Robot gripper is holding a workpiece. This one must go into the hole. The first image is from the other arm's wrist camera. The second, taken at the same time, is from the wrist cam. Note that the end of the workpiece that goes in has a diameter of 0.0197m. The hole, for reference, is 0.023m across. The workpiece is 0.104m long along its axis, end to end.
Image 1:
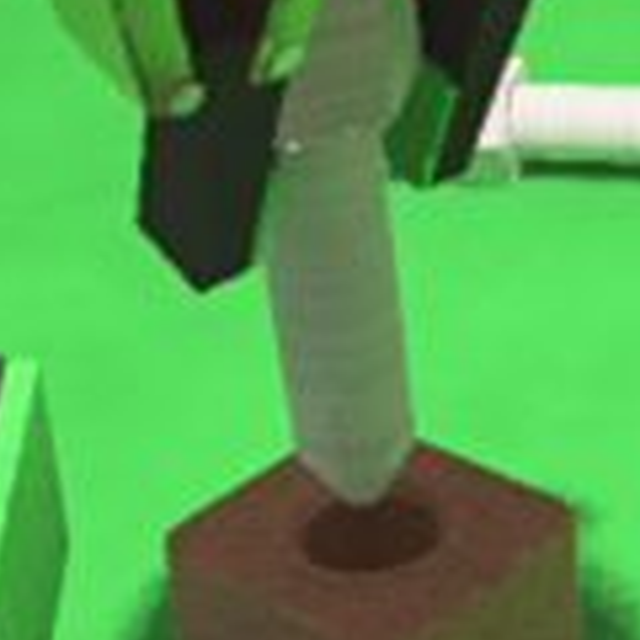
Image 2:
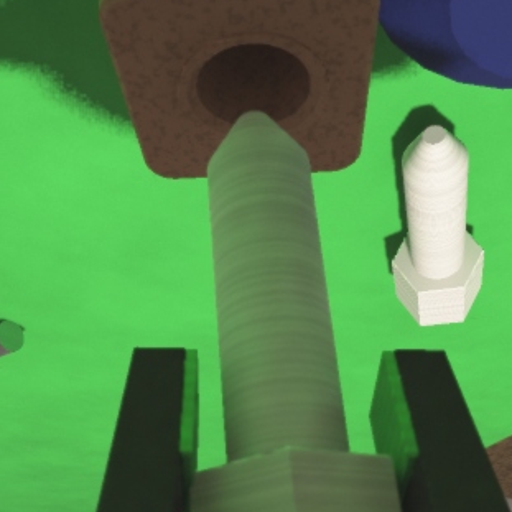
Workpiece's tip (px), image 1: [362, 491]
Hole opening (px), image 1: [370, 524]
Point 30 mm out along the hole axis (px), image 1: [350, 366]
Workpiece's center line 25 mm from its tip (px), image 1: [344, 366]
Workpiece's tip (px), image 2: [253, 123]
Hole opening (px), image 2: [253, 95]
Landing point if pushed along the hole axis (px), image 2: [253, 98]
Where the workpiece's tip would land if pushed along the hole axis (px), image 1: [366, 522]
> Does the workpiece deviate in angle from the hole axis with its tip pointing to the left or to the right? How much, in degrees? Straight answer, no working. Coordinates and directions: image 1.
1° right
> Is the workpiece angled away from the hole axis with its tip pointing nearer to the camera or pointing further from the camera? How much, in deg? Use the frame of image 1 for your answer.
5° further
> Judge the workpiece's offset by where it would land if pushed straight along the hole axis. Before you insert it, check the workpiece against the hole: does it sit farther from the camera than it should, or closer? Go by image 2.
Farther
